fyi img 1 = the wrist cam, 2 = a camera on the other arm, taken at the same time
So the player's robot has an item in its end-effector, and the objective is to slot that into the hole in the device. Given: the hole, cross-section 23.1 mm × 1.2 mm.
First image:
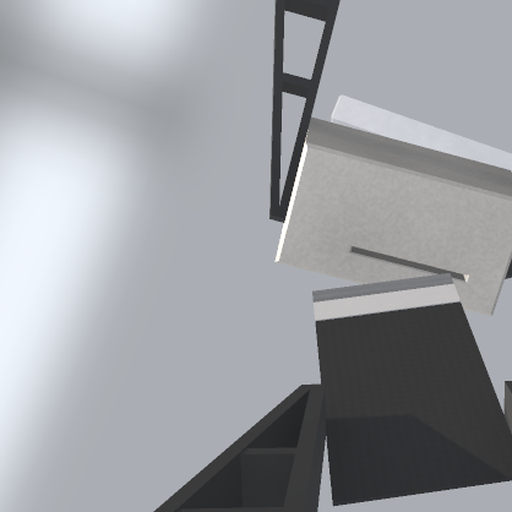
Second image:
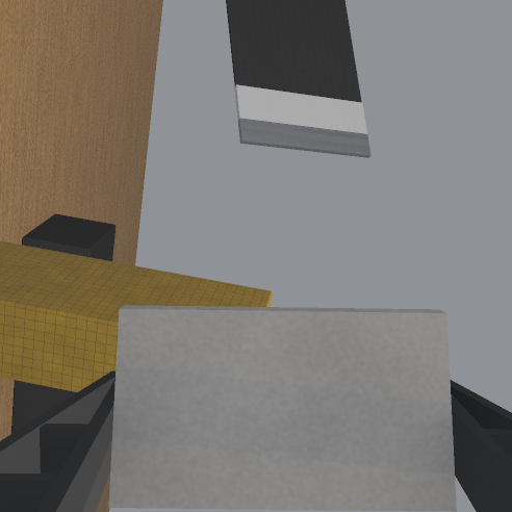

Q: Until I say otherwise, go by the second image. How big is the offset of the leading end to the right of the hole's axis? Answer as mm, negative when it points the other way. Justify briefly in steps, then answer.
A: Leading end at (307, 149), hole at (257, 332)
Gap along the axis ≈ 28.7 mm
Pushed straight in, it lands at (308, 326)
Its miss has a component of 51.6 px right
Scale that way ≈ 6.57 px/mm
Offset = 51.6 / 6.57 = 7.9 mm
So: 7.9
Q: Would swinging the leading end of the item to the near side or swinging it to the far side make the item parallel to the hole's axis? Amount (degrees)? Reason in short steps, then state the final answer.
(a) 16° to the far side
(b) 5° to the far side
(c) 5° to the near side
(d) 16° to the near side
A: Leading end at (307, 149)
20 mm back along its center line: (293, 43)
If it were straight, that would be at (306, 37)
The difference has a component of 5.3 px to the far side
At about 3.22 px/mm, that's 5.3 / 3.22 = 1.6 mm
Its back end leans asin(1.6 / 20) = 5° that way, so its leading end points to the near side
So: b
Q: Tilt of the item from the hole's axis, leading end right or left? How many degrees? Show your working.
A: Leading end at (307, 149)
20 mm back along its center line: (293, 43)
If it were straight, that would be at (306, 37)
The difference has a component of 13.3 px left
At about 6.05 px/mm, that's 13.3 / 6.05 = 2.2 mm
Its back end leans asin(2.2 / 20) = 6° that way, so its leading end points right
So: 6° right
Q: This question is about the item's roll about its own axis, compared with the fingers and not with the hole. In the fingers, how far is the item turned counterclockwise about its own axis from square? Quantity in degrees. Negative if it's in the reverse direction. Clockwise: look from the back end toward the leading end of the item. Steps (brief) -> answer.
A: Across its leading end, its midline runs from (242, 142) to (369, 156)
Square in the fingers, that would run from (240, 145) to (371, 153)
So it's rolled about 5° counterclockwise
So: 5
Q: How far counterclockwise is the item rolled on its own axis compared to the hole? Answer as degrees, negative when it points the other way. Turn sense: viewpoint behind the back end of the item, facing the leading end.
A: 21
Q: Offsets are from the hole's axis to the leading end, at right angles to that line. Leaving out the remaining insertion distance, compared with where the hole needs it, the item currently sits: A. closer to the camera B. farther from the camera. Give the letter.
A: A
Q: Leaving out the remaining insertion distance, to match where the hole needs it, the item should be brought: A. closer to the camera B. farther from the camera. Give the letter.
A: B
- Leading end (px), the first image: (381, 284)
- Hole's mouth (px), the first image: (409, 264)
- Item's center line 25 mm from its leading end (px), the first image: (400, 362)
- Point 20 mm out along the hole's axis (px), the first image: (415, 301)
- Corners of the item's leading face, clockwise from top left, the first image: (313, 291), (448, 273), (449, 277), (313, 295)
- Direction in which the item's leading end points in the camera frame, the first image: [-0.10, -0.44, 0.89]
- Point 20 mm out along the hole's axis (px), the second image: (258, 210)
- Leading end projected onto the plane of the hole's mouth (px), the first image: (377, 233)
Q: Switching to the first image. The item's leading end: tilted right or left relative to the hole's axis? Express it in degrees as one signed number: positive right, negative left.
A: -4
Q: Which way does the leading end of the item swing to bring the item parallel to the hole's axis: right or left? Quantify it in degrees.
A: 4° right
